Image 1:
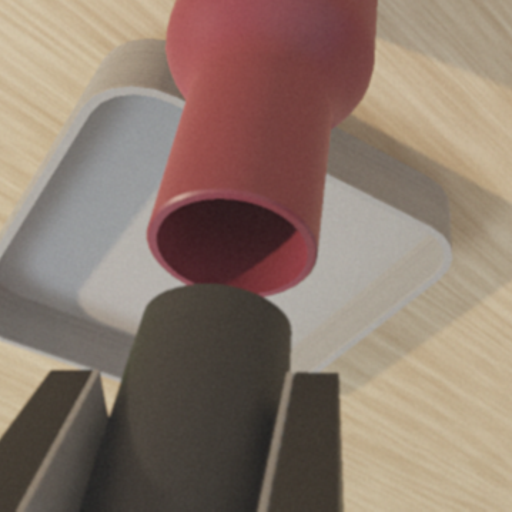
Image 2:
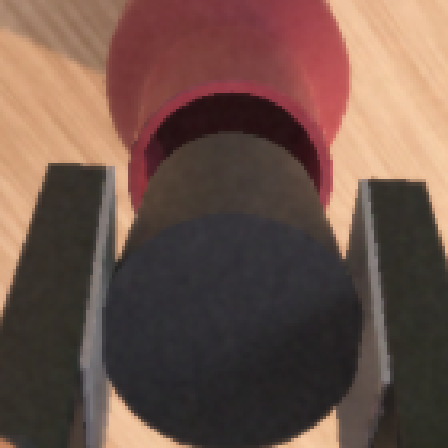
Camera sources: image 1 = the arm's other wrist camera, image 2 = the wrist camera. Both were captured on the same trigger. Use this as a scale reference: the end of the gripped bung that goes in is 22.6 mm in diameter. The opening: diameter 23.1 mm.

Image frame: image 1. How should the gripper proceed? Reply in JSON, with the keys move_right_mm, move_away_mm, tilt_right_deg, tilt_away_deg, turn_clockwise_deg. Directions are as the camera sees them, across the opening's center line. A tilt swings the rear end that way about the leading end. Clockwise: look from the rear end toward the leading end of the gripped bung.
{"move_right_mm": -0.1, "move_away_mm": 0.0, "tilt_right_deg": -1, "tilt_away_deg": -1, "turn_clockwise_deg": 0}
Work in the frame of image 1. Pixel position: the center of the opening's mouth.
(232, 249)
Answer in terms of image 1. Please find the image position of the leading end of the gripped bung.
(218, 326)
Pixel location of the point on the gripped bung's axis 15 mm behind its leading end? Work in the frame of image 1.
(199, 427)
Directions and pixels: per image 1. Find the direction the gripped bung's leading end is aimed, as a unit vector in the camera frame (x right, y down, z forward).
[0.01, -0.73, 0.69]
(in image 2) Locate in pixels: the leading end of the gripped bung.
(230, 221)
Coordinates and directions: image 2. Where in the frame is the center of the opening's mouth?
(230, 182)
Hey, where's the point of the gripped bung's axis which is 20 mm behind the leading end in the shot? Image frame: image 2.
(231, 288)
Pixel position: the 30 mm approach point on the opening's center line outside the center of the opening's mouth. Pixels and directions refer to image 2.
(233, 278)
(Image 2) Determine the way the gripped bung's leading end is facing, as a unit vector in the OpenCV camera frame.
[0.02, -0.44, 0.90]
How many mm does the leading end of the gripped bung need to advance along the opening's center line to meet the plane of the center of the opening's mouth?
14 mm
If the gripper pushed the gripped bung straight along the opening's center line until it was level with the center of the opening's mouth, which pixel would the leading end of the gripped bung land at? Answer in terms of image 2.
(229, 181)
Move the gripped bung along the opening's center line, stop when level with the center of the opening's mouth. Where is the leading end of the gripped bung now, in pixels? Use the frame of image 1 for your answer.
(233, 249)
